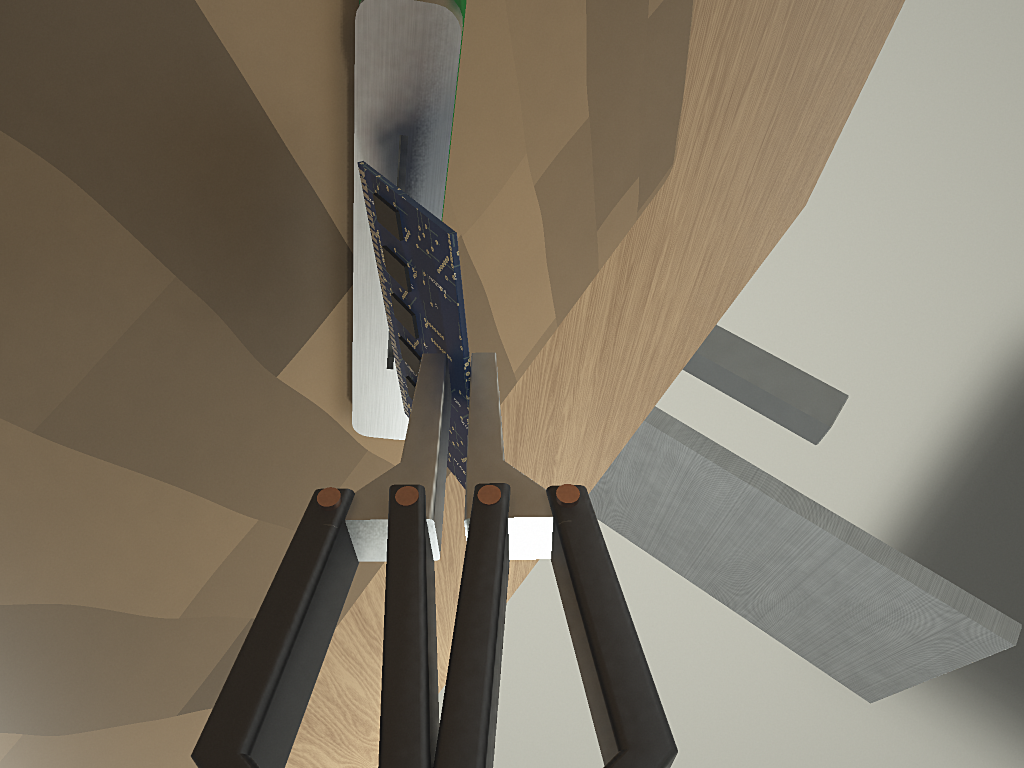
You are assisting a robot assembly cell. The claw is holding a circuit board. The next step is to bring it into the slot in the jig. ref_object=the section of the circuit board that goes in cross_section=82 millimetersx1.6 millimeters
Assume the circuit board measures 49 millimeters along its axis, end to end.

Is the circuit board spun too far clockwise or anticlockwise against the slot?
anticlockwise

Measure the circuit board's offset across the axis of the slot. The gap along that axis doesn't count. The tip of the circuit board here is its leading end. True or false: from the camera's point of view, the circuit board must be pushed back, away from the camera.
False

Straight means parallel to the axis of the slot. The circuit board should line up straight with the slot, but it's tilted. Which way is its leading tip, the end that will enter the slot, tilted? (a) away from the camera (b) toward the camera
a

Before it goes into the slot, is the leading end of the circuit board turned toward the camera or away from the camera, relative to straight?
away

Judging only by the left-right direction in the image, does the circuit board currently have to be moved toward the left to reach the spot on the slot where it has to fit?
No

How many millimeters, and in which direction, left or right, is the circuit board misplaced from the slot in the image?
1.0 mm, left

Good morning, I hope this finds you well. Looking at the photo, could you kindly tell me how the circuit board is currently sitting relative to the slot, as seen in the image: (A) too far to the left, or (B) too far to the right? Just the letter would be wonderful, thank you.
A

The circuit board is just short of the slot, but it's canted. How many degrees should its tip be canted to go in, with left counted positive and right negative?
-28°
